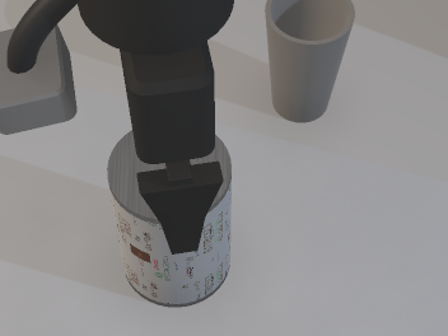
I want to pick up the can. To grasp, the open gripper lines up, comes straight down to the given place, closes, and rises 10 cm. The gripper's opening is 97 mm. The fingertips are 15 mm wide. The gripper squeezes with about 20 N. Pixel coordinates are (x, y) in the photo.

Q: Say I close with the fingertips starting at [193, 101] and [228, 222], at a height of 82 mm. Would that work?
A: No.
